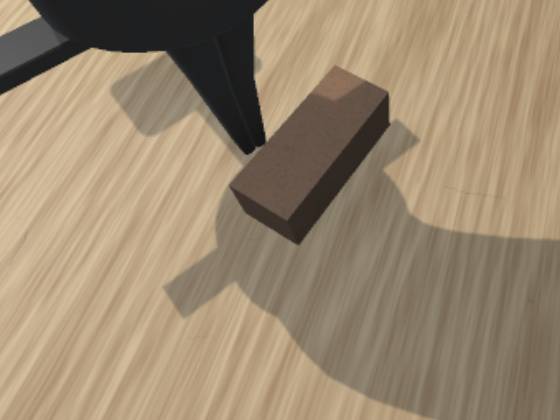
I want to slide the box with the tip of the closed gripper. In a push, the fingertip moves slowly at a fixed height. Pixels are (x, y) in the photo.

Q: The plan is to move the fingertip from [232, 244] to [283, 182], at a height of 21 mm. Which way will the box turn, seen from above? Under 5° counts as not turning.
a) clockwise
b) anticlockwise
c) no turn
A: c
